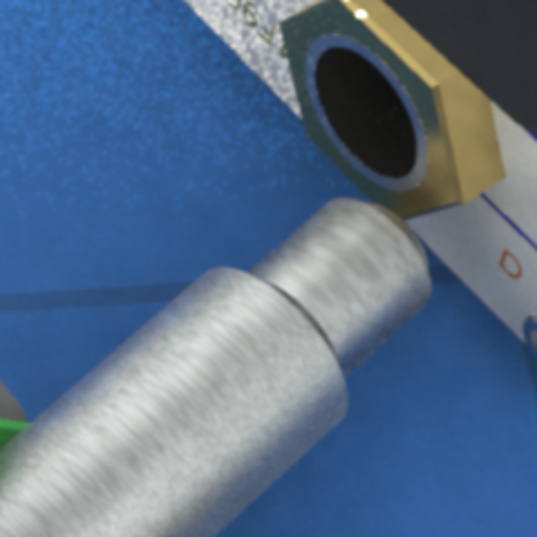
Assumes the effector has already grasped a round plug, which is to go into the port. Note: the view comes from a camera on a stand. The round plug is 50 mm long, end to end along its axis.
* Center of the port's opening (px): (365, 112)
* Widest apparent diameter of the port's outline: 150 px
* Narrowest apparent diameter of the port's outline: 75 px
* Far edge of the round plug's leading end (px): (369, 254)
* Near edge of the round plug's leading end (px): (411, 229)
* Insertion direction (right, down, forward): [0.82, -0.46, 0.33]
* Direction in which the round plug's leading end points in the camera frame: [0.74, -0.57, 0.37]
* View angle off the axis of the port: 60 degrees
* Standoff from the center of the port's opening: 1.8 mm
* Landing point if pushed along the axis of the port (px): (406, 231)
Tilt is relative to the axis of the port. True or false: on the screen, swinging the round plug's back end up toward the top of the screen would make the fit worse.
False
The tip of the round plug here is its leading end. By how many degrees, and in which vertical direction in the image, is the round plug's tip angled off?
8° up
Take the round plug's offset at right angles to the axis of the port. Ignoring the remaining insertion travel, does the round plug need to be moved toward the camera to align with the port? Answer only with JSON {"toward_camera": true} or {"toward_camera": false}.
{"toward_camera": true}
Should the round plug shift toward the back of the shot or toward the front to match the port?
Toward the front
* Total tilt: 8 degrees
